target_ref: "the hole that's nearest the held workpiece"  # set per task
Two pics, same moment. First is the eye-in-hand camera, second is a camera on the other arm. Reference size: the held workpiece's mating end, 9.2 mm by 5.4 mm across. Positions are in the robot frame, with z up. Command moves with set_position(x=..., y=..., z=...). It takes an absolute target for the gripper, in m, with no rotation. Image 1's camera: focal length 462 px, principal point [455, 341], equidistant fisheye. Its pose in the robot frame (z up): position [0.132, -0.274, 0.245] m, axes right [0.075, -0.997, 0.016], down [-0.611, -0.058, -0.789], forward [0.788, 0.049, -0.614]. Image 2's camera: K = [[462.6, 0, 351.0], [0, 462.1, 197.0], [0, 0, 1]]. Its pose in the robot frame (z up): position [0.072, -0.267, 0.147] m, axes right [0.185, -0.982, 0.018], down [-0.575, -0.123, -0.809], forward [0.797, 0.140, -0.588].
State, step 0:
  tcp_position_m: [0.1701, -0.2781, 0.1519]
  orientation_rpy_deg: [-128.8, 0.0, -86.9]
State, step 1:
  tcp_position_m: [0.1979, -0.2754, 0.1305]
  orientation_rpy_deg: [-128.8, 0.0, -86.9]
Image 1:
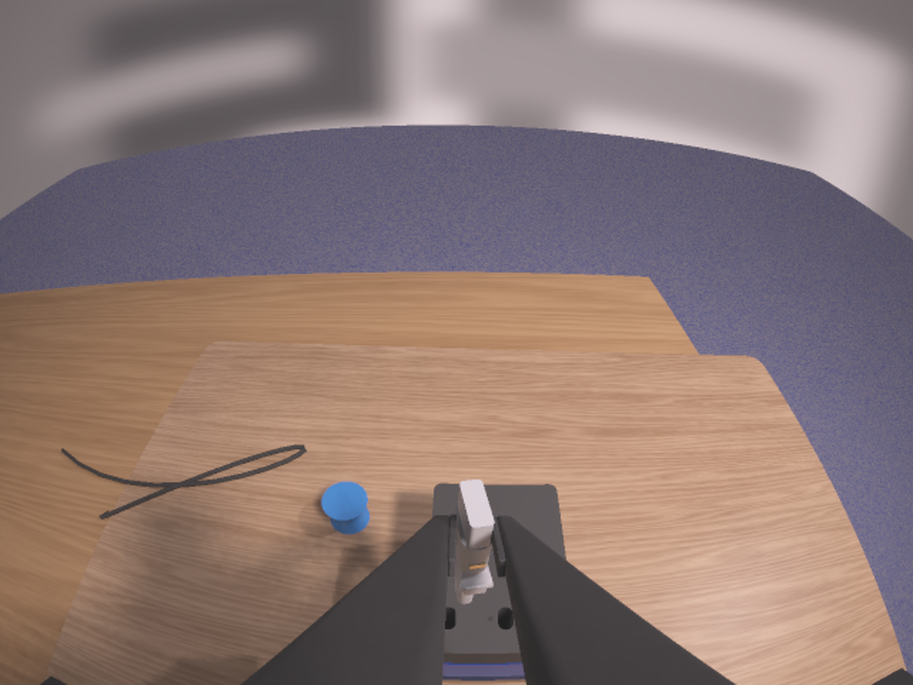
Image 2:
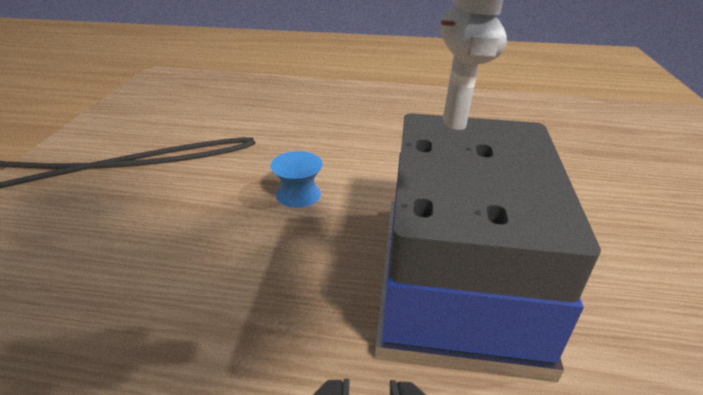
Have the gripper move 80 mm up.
set_position(x=0.1979, y=-0.2754, z=0.2105)

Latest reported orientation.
[-128.8, 0.0, -86.9]
